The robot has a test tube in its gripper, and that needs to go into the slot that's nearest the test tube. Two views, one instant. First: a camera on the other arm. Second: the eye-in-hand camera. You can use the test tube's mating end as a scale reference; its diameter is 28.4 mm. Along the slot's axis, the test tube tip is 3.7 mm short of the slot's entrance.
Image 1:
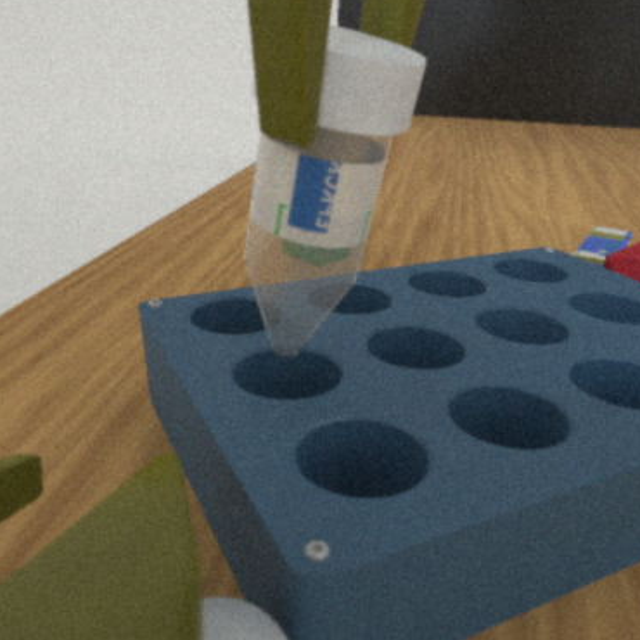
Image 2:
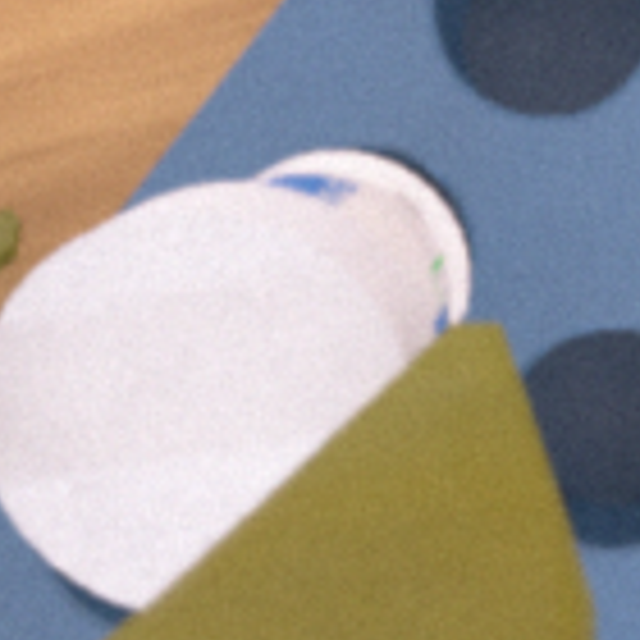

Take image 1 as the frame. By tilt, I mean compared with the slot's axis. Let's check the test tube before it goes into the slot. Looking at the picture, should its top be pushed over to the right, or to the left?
Left
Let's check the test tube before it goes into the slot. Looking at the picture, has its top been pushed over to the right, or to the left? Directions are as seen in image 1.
Right
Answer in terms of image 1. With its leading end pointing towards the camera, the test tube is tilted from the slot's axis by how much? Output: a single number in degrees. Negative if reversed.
-8
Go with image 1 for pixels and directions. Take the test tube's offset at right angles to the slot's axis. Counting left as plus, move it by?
-0.8 mm
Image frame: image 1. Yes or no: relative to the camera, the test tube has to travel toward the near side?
Yes
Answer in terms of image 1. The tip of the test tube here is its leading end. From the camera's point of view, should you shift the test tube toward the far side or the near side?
The near side
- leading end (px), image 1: [284, 348]
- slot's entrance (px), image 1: [287, 370]
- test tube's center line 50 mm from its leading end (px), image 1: [320, 167]
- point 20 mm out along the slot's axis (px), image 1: [287, 300]
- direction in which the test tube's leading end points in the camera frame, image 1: [-0.20, 0.77, 0.60]
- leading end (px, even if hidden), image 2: [386, 231]
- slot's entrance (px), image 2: [356, 257]
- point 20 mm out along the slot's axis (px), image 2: [325, 260]
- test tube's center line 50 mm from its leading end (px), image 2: [283, 333]
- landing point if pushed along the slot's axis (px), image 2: [390, 231]
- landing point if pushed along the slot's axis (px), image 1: [284, 360]
